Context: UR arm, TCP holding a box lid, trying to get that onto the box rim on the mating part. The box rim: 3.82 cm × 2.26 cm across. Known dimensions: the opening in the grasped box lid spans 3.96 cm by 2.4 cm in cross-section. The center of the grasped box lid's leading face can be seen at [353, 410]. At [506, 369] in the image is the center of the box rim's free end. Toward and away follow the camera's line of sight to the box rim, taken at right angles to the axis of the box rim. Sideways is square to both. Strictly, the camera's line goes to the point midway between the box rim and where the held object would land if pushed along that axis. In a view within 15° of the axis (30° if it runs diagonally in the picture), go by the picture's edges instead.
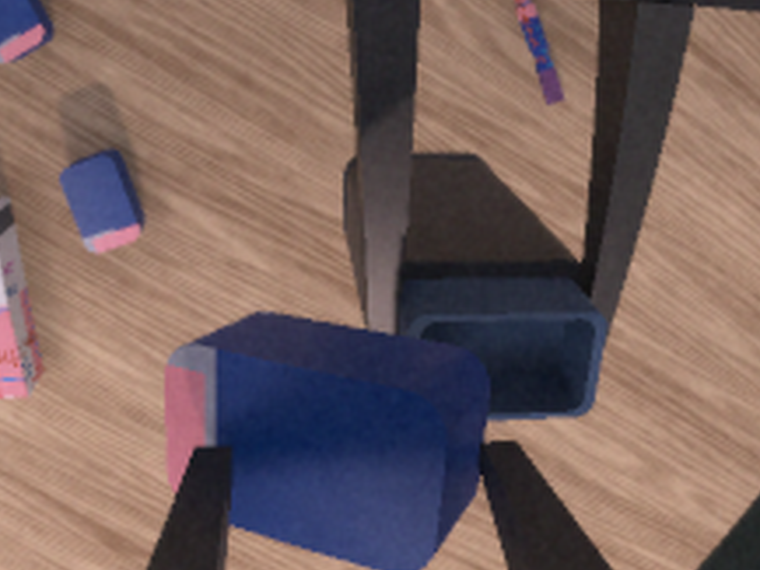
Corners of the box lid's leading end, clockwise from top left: [237, 304], [495, 351], [474, 518], [236, 456]
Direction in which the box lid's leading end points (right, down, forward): [0.47, -0.16, 0.87]
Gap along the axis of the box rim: 18.7 mm
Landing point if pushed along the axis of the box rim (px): [345, 358]
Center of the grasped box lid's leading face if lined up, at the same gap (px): [532, 419]
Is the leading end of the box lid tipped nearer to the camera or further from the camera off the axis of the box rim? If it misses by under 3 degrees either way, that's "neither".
Further
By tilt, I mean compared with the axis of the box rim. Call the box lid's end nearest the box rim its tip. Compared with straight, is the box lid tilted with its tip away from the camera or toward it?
It's tilted with its tip away from the camera.
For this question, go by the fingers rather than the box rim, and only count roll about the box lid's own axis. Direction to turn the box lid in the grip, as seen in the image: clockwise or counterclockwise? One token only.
counterclockwise
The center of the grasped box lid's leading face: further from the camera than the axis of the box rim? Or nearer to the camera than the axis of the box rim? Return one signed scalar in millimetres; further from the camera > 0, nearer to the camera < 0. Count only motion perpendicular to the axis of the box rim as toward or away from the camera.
-13.1
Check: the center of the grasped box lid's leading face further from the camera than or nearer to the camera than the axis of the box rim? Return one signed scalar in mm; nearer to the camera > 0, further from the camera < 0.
13.1
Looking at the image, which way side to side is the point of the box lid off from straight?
Right
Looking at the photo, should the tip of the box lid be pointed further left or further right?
It should be pointed further left.
